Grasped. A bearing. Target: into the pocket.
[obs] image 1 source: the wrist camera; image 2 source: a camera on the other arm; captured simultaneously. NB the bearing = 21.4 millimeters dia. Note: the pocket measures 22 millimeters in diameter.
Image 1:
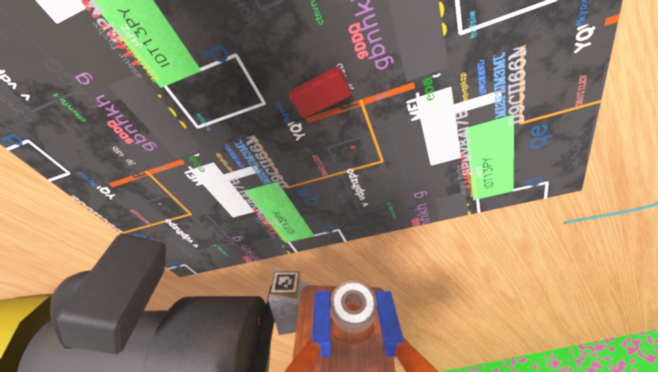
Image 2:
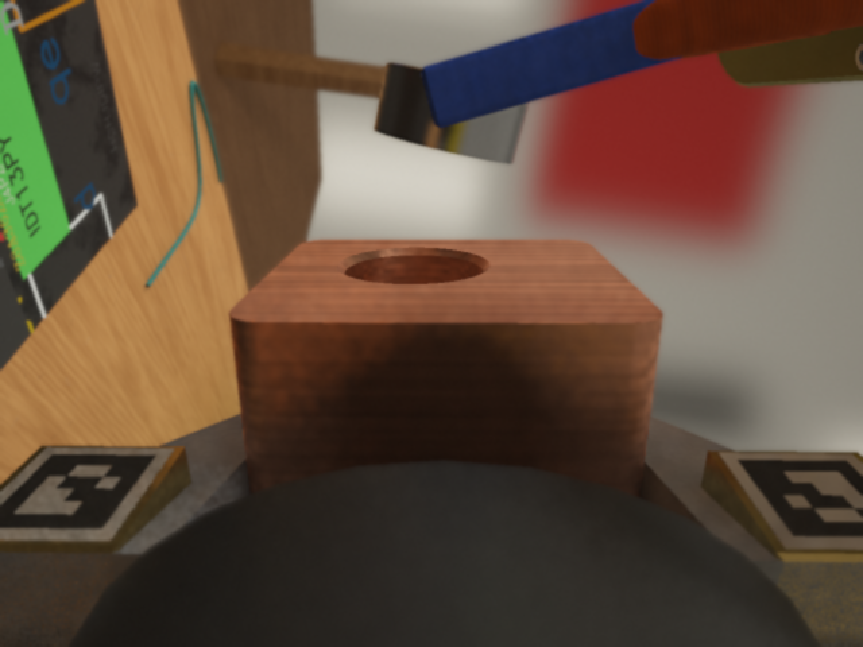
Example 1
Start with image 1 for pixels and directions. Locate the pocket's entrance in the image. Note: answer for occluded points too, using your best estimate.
(351, 321)
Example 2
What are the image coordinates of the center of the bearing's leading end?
(352, 309)
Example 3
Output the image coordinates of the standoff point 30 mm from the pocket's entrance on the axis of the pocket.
(354, 285)
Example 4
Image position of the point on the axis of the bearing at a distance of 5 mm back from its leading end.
(353, 305)
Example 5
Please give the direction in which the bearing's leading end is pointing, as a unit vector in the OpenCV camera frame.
[0.02, 0.65, 0.76]
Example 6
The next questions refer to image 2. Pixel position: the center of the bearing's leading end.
(443, 146)
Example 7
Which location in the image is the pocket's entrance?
(413, 263)
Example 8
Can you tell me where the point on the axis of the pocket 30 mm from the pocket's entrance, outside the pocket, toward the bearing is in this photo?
(411, 59)
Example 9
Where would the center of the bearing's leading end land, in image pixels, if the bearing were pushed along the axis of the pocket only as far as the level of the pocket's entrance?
(443, 264)
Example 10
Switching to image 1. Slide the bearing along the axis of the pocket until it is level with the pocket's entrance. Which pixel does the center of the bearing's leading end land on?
(351, 329)
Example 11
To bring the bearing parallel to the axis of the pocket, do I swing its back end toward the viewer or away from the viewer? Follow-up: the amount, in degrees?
Away, 13°
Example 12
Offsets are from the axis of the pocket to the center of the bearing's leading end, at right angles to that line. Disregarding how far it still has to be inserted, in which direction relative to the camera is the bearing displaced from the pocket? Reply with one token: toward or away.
toward
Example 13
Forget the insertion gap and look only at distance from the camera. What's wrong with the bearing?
Too close to the camera.
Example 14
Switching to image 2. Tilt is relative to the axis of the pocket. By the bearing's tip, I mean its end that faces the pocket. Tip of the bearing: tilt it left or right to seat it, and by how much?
Right by 13°
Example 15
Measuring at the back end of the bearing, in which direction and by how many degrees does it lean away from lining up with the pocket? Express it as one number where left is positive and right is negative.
-13°
